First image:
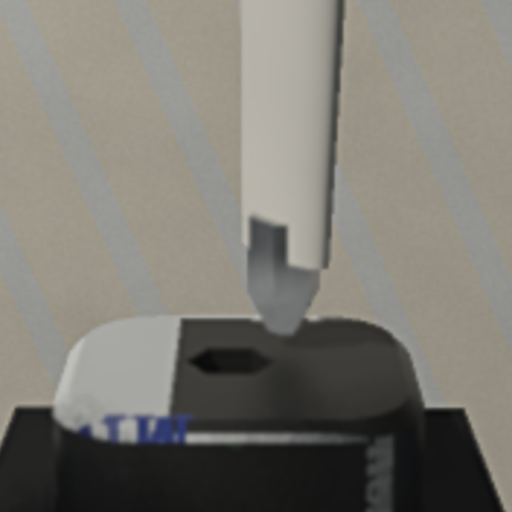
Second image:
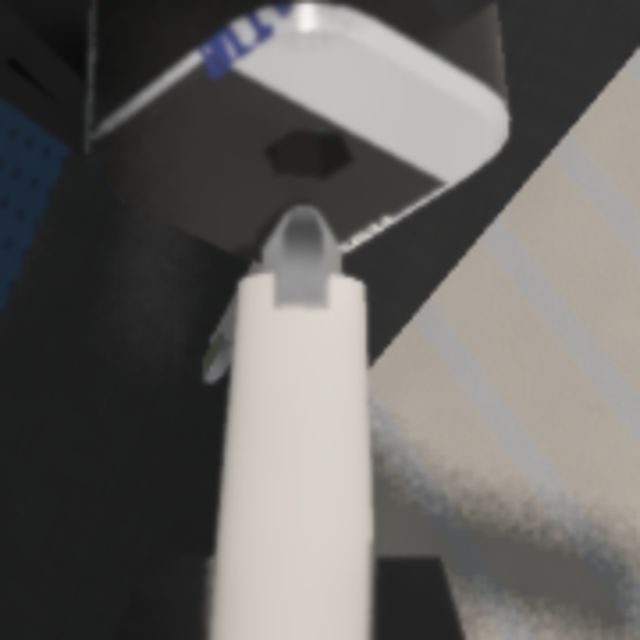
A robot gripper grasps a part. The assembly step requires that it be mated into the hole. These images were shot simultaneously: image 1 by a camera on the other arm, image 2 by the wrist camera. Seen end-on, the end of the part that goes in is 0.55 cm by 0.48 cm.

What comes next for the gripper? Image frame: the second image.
Tilt the part's rear end 3 degrees to the right, pivoting on its leading end. Twist it 11 degrees clockwise, as seen from its rear end. Move the part 0.5 mm to the right and 4.9 mm nearer to the camera. Then push it straight in.
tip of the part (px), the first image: (282, 328)
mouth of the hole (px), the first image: (230, 360)
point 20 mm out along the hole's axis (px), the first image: (229, 92)
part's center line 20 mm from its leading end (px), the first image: (289, 68)
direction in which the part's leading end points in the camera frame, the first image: [-0.01, 0.95, 0.31]
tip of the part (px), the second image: (303, 214)
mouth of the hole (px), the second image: (308, 156)
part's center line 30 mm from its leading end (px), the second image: (293, 605)
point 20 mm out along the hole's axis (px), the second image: (318, 410)
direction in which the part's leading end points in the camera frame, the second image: [0.01, -0.83, 0.56]
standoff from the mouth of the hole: 1.5 mm
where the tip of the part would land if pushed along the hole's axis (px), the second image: (302, 197)
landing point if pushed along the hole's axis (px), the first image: (282, 346)
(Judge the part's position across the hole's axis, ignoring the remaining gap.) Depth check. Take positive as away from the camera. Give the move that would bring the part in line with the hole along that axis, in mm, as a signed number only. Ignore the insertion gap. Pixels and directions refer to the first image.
-3.0
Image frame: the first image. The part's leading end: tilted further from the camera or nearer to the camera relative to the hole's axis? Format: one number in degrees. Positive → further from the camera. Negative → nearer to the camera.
3
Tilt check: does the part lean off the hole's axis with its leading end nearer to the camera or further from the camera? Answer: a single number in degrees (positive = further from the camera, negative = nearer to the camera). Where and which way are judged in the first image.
3
